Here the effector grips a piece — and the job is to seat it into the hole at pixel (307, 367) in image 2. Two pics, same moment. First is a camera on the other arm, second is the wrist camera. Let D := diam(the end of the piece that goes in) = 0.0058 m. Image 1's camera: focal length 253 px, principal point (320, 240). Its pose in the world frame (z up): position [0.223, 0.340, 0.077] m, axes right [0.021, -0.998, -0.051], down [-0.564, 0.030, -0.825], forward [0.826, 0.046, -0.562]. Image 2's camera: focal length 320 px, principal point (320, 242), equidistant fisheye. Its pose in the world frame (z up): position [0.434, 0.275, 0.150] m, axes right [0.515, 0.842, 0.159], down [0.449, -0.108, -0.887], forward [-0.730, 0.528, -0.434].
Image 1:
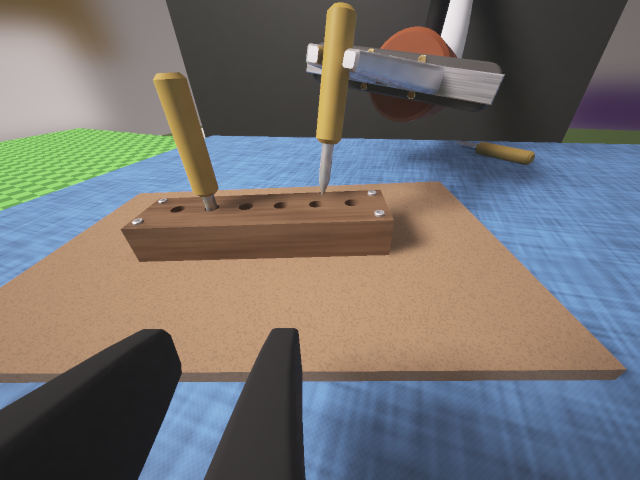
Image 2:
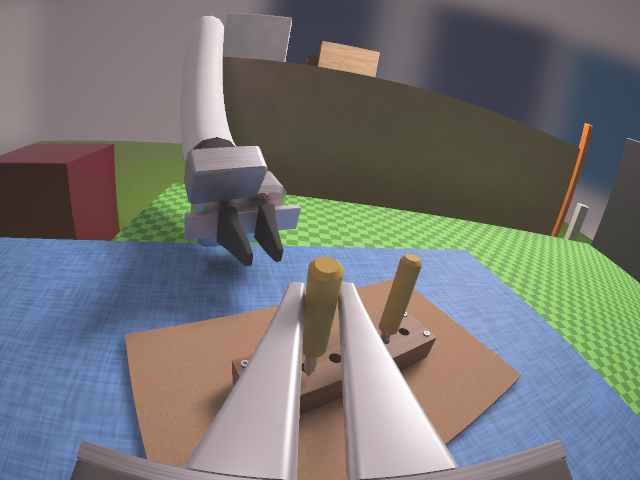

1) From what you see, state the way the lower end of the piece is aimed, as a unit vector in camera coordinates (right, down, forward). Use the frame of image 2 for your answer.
[-0.11, 0.78, 0.61]

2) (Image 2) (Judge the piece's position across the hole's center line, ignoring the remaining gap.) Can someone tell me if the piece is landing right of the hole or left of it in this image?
It's landing right of it.

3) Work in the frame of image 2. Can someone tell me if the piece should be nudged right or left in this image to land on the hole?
It should be nudged left.

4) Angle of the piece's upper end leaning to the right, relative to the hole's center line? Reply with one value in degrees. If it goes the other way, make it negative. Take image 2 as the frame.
-1

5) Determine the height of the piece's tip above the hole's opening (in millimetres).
1 mm

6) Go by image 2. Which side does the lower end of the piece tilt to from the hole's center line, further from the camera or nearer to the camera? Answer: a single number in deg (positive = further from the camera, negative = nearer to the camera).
+12

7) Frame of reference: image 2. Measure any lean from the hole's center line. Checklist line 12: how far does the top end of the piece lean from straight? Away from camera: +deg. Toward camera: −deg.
-12°

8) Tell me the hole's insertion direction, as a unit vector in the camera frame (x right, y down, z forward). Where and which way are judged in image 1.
[0.05, 0.83, 0.56]

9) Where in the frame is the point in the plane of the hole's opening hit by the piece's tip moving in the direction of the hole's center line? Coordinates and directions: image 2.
(307, 377)

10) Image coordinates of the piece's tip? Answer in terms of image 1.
(322, 196)

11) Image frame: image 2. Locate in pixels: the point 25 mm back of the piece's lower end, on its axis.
(312, 350)

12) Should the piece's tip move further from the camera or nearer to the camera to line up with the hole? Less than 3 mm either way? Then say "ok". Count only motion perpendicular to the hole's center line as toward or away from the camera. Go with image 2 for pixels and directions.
Further

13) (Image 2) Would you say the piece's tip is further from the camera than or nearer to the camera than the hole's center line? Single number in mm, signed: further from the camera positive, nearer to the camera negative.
-7

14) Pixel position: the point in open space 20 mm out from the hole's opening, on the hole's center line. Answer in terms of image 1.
(313, 165)

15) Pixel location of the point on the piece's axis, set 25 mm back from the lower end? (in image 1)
(327, 146)

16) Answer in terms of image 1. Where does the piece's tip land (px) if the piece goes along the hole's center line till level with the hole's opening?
(322, 198)

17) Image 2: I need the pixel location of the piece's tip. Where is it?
(308, 375)

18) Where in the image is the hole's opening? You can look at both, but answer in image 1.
(316, 204)

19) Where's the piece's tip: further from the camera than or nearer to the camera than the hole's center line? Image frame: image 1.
Further
